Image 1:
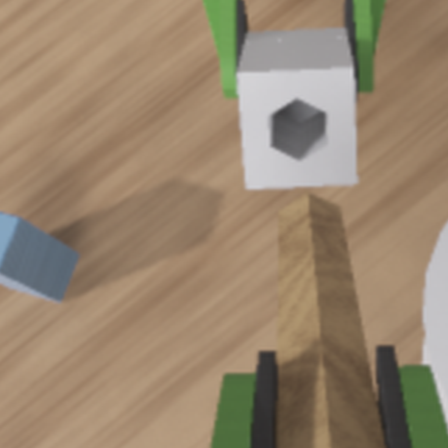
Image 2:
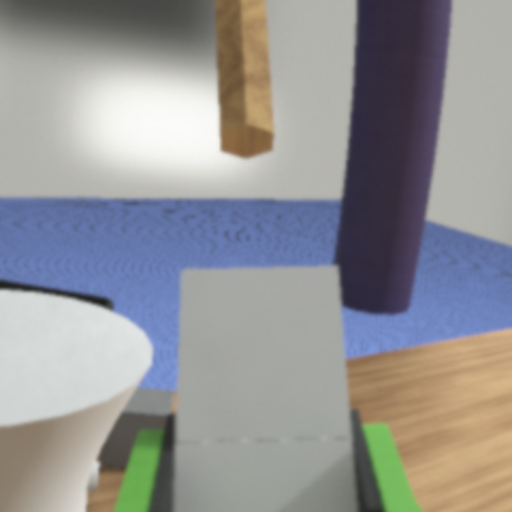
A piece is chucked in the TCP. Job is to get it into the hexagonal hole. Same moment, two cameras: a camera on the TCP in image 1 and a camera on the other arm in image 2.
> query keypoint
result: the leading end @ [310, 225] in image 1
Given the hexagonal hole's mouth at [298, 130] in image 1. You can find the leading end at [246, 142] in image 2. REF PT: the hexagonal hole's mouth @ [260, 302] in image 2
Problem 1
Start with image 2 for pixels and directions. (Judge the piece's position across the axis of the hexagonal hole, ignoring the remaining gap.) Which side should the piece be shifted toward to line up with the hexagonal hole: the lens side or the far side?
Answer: the lens side
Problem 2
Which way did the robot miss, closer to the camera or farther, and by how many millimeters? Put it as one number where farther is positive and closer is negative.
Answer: +4.9 mm
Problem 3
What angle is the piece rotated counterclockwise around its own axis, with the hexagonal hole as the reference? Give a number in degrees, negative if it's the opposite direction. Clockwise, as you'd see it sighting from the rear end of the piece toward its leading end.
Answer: 2
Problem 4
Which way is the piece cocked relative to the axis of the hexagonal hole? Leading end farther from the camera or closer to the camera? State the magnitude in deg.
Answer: 4° farther
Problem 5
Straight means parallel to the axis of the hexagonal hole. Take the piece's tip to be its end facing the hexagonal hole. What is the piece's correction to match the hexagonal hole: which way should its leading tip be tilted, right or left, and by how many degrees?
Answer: Left, 2 degrees
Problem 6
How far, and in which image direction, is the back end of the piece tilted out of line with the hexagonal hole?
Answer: 2° to the left
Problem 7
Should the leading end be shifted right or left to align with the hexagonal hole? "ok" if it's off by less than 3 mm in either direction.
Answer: ok
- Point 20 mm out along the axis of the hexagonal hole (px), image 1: [298, 163]
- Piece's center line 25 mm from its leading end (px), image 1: [316, 285]
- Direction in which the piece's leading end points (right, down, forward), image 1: [-0.04, -0.30, 0.95]
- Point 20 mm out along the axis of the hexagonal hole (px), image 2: [258, 205]
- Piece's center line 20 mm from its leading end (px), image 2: [242, 64]
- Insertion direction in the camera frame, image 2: [0.03, 0.90, -0.43]
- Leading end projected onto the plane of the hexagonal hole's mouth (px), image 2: [249, 313]
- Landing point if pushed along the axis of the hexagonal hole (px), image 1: [309, 150]
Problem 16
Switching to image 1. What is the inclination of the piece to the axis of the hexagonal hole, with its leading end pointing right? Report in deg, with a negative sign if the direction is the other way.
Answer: -1
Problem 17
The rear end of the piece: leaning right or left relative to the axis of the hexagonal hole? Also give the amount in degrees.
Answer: 1° right
